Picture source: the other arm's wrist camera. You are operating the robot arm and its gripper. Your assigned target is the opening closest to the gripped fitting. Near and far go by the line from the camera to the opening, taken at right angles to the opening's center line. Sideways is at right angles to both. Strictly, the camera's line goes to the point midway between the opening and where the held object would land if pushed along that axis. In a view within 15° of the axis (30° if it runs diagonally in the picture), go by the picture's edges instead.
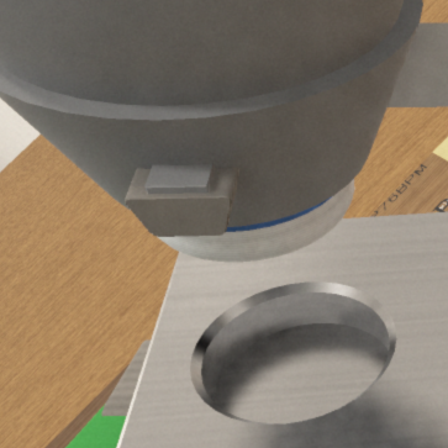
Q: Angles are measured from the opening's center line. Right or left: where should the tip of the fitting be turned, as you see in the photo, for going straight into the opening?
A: right
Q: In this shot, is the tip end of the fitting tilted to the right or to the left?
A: It's tilted to the left.
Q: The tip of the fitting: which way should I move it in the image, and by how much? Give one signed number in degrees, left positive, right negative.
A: -3°
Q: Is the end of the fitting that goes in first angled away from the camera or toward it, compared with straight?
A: away
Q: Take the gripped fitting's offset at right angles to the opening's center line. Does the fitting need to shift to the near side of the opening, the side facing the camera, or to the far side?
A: near
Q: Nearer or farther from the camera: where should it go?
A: nearer
